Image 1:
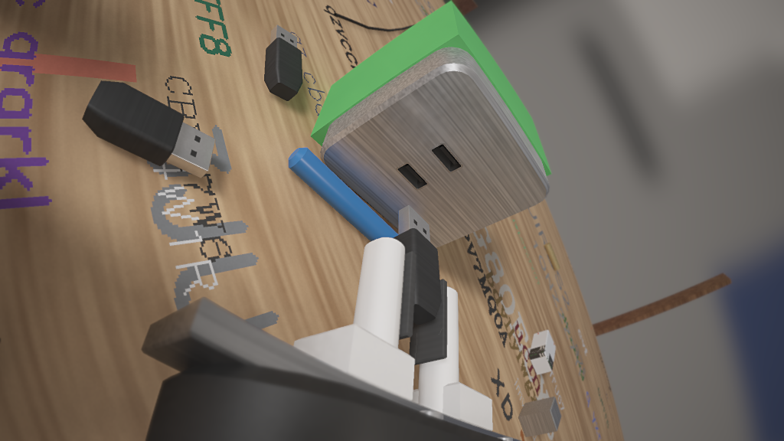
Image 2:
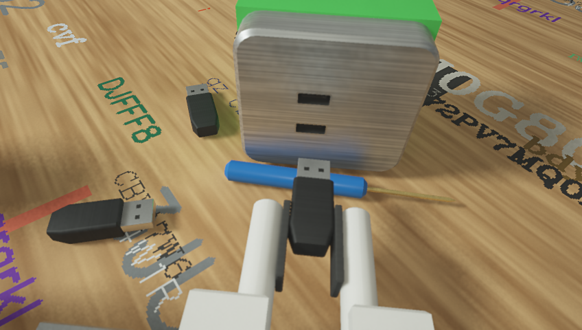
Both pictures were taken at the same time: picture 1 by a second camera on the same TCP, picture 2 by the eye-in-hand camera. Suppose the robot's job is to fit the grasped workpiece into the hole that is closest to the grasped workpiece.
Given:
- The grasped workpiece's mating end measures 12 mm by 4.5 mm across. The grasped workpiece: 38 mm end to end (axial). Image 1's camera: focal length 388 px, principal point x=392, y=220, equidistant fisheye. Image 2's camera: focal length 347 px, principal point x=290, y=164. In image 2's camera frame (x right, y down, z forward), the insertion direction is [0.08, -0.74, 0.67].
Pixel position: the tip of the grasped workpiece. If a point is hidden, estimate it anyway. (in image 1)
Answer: x=414, y=217
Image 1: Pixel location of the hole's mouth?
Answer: x=412, y=176
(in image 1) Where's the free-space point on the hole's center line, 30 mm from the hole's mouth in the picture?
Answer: x=408, y=238
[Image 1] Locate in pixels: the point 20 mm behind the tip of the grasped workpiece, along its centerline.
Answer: x=415, y=263
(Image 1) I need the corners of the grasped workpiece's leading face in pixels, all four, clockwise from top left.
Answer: x=398, y=210, x=409, y=204, x=429, y=224, x=418, y=230
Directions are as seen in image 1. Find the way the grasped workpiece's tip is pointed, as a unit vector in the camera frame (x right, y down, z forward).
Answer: [0.02, -0.70, 0.71]
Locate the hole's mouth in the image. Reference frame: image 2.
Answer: x=310, y=128
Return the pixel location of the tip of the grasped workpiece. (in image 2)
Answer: x=313, y=163
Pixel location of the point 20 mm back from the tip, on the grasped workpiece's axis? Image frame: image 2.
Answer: x=311, y=203
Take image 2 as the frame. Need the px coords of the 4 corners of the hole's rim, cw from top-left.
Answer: x=296, y=123, x=326, y=125, x=324, y=134, x=295, y=132
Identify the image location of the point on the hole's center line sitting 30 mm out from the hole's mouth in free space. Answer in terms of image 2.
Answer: x=307, y=184
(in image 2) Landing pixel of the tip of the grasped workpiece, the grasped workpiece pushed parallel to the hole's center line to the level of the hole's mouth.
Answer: x=315, y=128
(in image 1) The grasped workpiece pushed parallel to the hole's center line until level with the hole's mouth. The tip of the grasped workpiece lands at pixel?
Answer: x=416, y=179
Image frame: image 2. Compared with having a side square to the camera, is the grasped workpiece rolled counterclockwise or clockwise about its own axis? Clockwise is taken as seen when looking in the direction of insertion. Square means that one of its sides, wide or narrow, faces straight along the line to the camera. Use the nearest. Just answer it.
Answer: clockwise
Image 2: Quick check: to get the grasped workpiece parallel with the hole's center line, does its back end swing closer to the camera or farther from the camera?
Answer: farther
